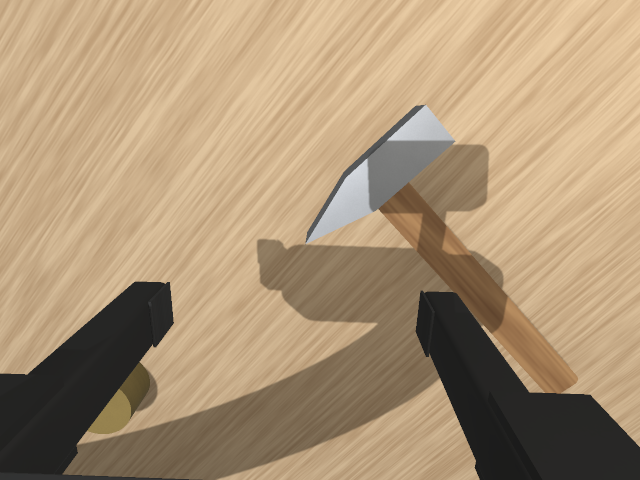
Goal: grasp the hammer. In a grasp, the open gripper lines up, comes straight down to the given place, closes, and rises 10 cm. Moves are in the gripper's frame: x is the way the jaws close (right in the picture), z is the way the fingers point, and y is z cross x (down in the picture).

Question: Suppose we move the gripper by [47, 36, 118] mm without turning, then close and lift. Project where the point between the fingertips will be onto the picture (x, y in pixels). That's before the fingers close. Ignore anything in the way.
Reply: [373, 276]

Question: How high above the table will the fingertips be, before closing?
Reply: 8 mm

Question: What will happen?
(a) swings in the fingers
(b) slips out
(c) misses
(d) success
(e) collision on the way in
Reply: e

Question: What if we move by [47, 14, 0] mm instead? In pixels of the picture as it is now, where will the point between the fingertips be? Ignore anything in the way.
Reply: [409, 341]

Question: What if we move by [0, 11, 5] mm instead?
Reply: [295, 324]

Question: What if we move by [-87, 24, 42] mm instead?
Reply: [132, 305]

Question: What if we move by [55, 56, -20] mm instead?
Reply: [429, 464]

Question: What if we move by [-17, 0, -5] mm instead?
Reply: [247, 312]

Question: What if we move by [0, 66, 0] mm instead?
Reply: [293, 440]

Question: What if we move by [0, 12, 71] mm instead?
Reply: [304, 268]
